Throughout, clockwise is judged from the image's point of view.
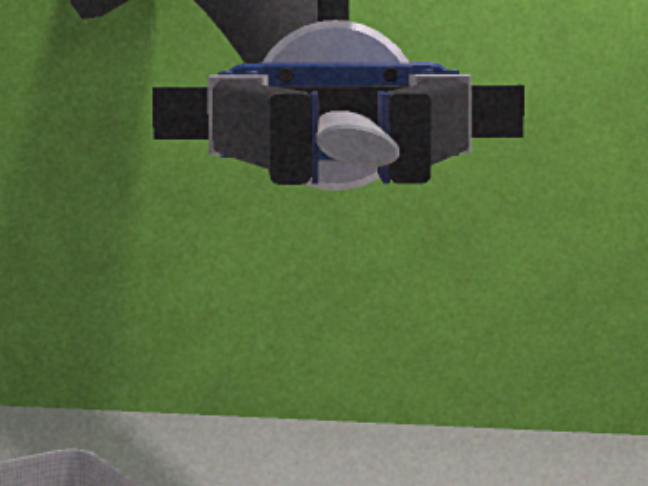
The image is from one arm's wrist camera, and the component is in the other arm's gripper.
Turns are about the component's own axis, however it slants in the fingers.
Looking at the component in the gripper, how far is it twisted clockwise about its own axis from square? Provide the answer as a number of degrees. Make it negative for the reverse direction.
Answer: 11.4
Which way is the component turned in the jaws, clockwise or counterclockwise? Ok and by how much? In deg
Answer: 11.4° clockwise
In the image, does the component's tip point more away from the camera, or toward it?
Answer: Toward
